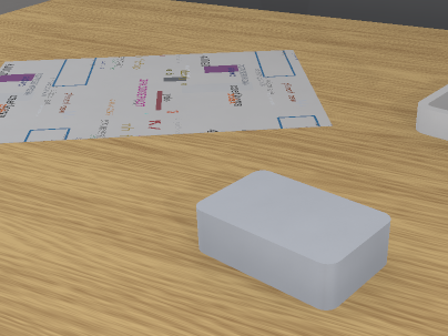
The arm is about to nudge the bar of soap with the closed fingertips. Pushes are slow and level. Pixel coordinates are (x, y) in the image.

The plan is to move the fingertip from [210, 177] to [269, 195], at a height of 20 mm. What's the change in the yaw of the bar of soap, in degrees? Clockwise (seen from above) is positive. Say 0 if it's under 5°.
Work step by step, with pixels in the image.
In the image, it goes mostly right.
The center of mass is at [291, 233]. Projected to the push's height, it's at [291, 222].
The push's line passes above the center of mass.
Pushing right, above the center of mass, turns it clockwise.
Answer: 8
